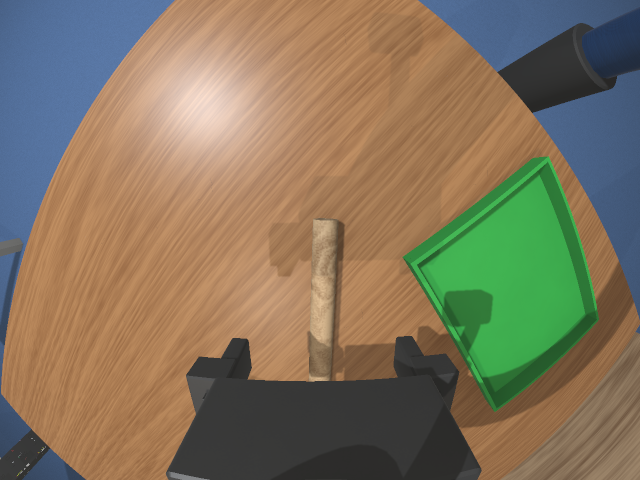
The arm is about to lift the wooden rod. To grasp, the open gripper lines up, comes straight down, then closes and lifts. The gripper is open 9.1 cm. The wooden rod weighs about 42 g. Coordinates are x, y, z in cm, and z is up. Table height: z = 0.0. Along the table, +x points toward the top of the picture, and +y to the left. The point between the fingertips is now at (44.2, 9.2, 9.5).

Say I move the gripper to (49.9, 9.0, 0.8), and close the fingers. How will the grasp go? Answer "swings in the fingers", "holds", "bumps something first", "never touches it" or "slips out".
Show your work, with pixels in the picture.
Open fingertips: (271, 242) and (378, 240)
Their height above the table: 0.8 cm
Way in: clear.
The fingers overlap it by 1.3 cm from their tips.
Width at the pads: 2.1 cm
Once gripped, the pads press on it head-on.
Weight: about 42 g
Center of mass: (321, 331), 8.2 cm horizontally from the middle of where it's gripped
The pads can hold that.
Answer: holds

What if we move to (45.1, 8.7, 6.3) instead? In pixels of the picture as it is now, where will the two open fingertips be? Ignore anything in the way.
(266, 321) and (393, 318)

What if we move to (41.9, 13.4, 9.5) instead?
(196, 377) and (328, 383)
